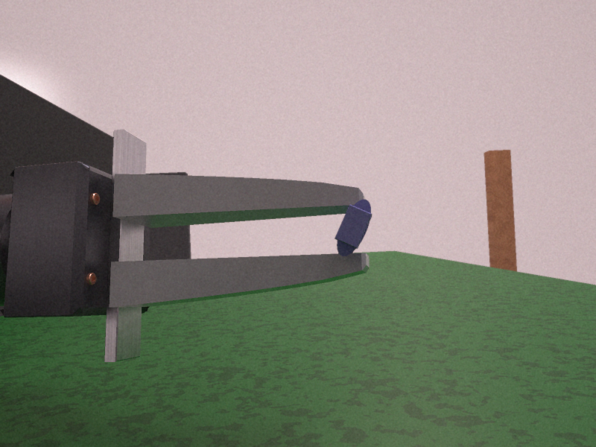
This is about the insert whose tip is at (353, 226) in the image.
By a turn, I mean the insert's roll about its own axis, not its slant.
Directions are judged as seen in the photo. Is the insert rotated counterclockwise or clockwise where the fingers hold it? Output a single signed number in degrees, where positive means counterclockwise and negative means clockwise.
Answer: -26
